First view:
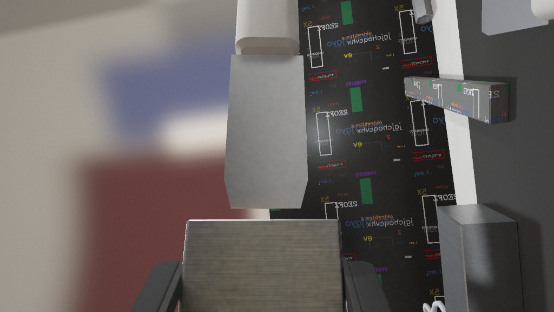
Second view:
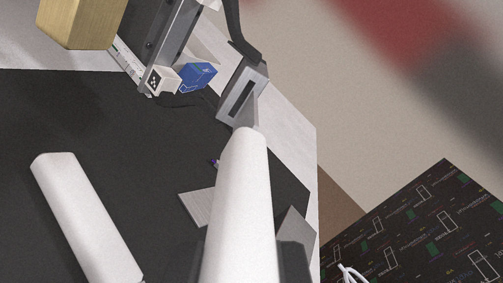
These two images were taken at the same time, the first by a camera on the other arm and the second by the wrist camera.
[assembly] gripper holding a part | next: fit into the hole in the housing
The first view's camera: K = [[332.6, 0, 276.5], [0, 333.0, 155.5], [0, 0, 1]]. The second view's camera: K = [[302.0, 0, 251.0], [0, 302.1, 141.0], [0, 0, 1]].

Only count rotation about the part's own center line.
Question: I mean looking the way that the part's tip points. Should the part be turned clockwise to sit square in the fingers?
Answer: No

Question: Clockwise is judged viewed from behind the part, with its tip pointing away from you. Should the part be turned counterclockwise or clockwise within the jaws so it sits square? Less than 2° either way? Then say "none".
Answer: Counterclockwise

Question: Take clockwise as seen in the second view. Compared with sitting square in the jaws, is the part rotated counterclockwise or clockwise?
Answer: Clockwise
